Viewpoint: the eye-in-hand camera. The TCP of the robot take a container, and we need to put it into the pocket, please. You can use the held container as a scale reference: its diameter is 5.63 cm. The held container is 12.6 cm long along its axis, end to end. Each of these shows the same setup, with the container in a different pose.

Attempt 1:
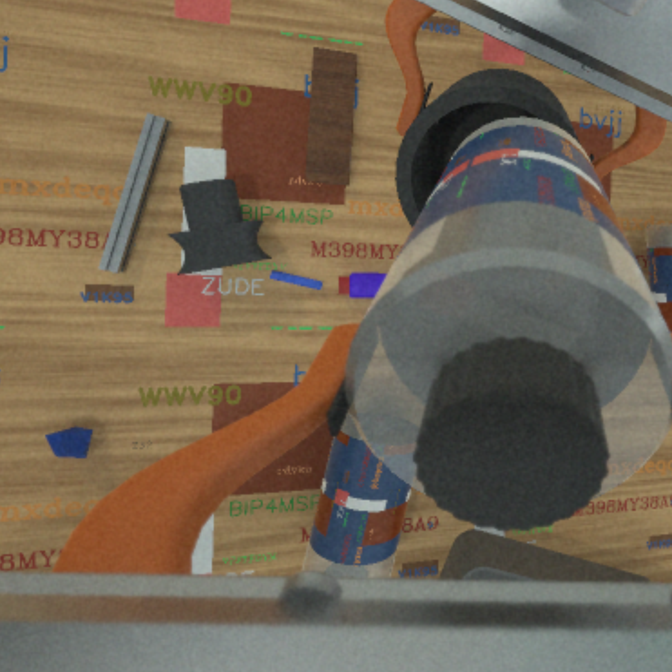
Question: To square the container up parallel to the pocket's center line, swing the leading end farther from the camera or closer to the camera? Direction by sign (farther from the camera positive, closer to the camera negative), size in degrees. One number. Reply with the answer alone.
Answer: 0

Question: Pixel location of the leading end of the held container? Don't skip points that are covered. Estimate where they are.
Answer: [520, 193]

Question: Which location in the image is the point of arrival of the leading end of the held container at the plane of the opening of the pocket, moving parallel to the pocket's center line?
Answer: [520, 185]

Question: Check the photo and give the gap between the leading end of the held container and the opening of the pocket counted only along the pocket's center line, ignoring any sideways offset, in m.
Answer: 0.010

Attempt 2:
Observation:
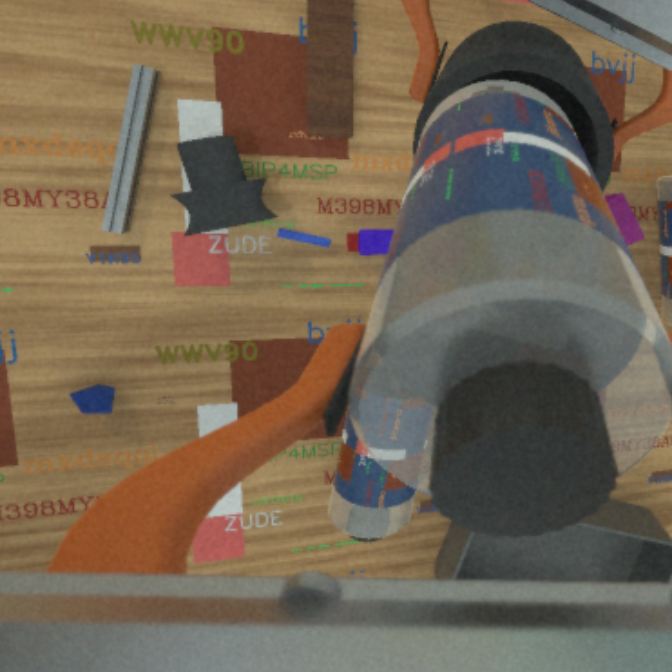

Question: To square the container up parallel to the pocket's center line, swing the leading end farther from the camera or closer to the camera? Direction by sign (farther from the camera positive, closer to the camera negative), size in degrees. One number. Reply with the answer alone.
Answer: 0

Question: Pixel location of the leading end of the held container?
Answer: [499, 159]

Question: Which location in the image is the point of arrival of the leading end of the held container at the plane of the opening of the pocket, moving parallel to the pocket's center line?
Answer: [500, 152]

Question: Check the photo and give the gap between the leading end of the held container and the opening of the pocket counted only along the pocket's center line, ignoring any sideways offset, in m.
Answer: 0.008

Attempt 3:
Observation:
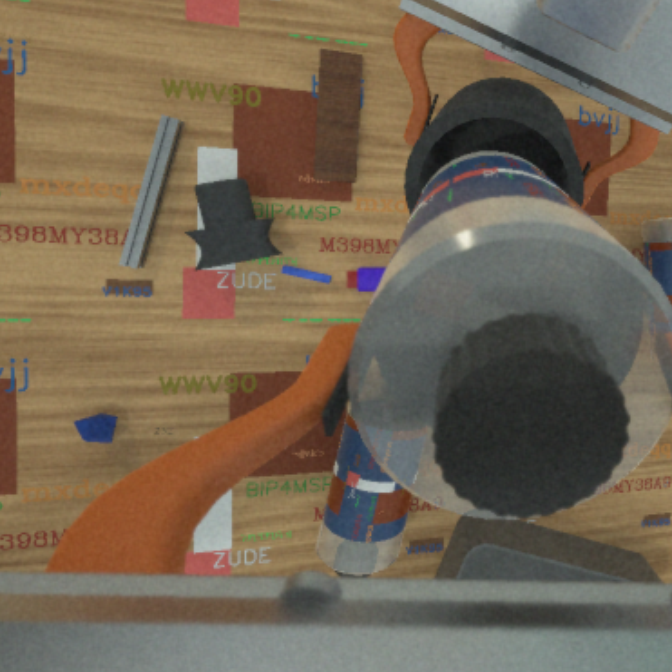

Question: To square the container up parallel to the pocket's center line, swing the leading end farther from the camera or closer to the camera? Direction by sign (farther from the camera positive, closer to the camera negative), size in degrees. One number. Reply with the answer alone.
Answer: -11

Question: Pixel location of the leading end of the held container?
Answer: [490, 226]

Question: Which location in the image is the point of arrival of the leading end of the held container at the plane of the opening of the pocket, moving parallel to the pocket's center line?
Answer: [494, 203]

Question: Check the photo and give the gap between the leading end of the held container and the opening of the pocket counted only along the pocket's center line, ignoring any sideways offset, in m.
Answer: 0.023

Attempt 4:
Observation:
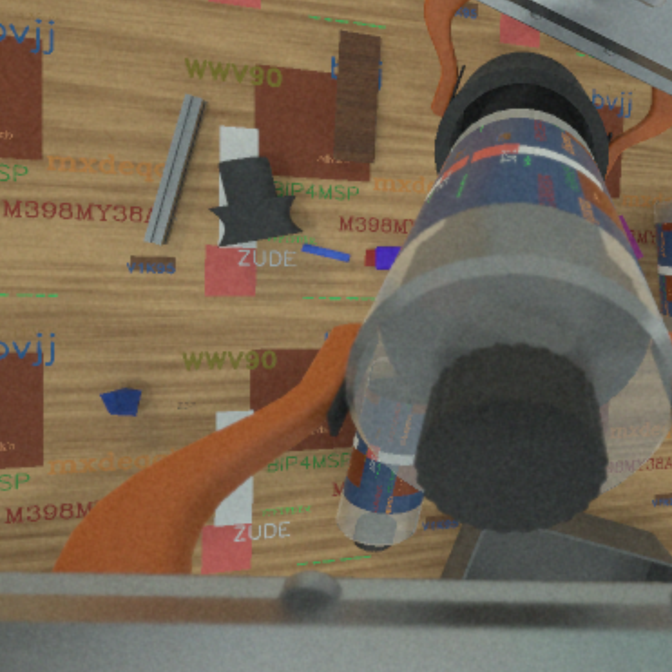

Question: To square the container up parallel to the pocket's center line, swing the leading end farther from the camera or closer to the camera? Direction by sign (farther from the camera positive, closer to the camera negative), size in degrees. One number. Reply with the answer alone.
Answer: 0

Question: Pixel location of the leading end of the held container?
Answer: [520, 185]

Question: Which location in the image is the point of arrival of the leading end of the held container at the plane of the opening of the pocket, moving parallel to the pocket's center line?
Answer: [521, 160]

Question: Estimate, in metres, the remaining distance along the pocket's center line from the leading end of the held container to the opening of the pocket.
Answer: Unclear at this size: probably 0.026 to 0.049 m. A closer look would settle it.

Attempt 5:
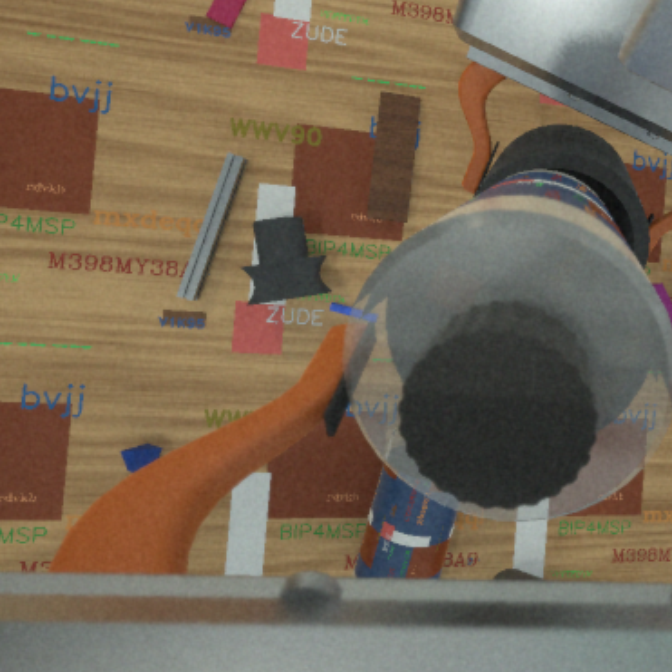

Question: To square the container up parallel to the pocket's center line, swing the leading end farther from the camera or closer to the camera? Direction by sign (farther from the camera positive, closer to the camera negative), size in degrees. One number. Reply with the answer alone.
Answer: -10

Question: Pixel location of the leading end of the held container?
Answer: [540, 243]

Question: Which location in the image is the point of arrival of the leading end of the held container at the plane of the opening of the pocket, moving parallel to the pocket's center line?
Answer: [541, 237]

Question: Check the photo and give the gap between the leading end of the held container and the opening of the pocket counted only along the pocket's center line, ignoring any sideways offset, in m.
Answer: 0.006

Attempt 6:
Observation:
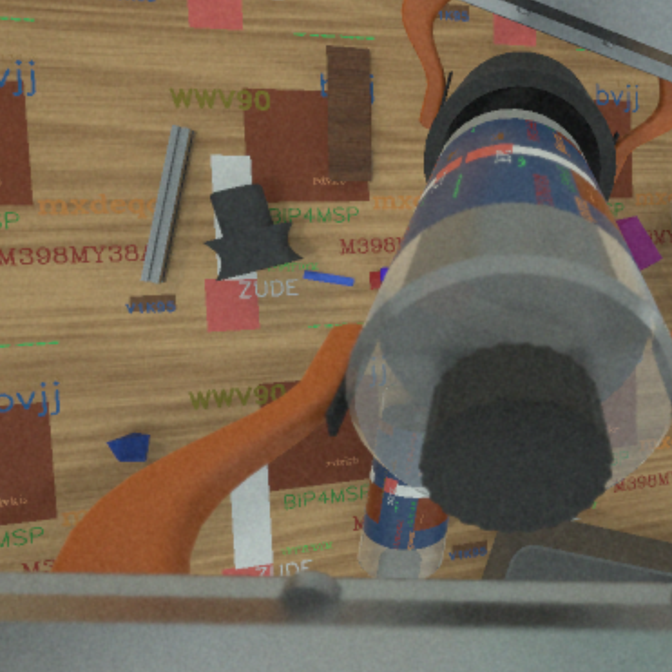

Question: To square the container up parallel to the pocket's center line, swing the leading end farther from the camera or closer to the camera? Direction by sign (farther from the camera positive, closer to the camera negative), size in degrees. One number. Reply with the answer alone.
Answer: 0

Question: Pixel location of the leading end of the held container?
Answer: [512, 186]

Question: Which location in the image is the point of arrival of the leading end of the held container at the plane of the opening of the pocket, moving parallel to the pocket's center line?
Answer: [512, 176]

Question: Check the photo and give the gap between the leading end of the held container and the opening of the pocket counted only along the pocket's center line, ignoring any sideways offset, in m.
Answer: 0.012
